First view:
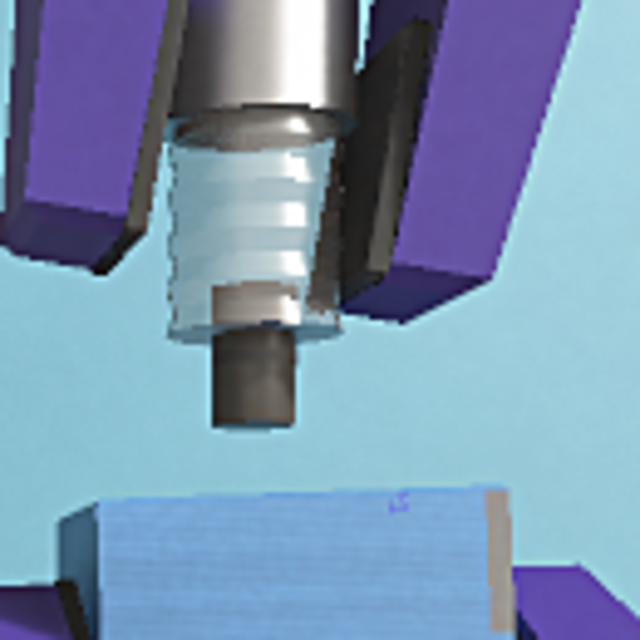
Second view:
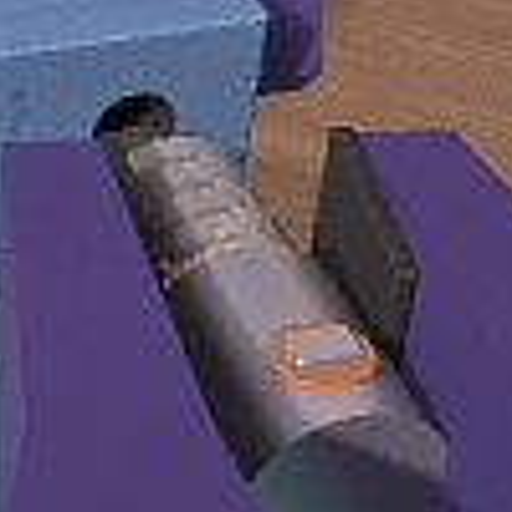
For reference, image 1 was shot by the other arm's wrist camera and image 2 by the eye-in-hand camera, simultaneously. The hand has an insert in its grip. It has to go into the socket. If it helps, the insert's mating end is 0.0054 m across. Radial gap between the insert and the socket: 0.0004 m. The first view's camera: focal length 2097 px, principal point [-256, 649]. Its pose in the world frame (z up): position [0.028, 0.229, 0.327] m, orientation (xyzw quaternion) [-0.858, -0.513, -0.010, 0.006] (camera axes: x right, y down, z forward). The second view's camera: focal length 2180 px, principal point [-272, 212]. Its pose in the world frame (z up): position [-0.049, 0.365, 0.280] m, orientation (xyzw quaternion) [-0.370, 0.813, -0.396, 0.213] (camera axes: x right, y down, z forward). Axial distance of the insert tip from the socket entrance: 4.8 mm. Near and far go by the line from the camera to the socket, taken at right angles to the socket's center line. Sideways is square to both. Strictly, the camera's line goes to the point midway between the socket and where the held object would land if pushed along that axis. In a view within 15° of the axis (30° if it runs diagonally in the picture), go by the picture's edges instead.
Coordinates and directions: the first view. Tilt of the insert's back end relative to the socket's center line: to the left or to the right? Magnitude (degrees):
Right, 2.5°
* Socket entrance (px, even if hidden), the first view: [221, 503]
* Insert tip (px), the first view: [253, 426]
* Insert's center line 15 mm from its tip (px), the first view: [255, 194]
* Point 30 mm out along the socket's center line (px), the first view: [204, 45]
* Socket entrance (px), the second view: [134, 130]
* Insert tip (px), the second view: [135, 156]
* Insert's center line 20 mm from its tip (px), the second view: [243, 332]
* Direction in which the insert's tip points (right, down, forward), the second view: [-0.19, -0.58, 0.80]
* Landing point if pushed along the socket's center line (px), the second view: [110, 119]
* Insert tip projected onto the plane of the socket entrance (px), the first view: [255, 500]
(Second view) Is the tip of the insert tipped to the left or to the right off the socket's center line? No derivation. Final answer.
Right
